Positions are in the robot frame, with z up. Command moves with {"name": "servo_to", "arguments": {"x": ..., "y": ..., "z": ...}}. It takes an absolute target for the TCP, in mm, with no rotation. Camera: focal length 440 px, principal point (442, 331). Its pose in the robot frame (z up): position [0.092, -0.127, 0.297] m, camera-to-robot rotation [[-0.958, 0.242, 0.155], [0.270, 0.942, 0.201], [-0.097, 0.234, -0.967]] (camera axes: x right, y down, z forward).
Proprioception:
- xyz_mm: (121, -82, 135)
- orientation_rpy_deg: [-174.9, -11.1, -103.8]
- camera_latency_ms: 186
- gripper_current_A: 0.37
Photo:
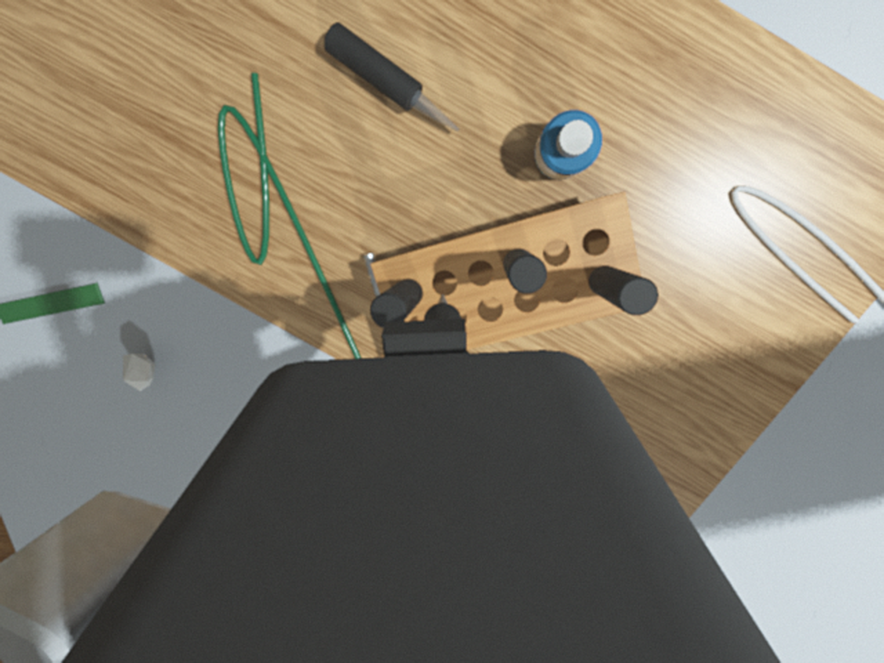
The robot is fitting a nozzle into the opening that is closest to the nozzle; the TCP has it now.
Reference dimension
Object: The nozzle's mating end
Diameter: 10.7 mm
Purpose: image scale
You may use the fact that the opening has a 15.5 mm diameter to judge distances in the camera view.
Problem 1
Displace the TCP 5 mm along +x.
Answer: {"name": "servo_to", "arguments": {"x": 126, "y": -82, "z": 135}}
